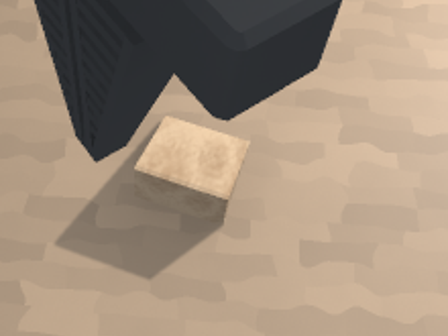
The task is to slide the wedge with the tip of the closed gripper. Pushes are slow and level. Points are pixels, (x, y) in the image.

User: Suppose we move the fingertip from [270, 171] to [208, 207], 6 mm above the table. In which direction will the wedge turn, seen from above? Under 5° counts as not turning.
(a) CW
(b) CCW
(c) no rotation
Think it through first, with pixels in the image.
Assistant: In the image, it goes mostly left.
The center of mass is at [190, 171].
The push's line passes below the center of mass.
Pushing left, below the center of mass, turns it clockwise.
Answer: a
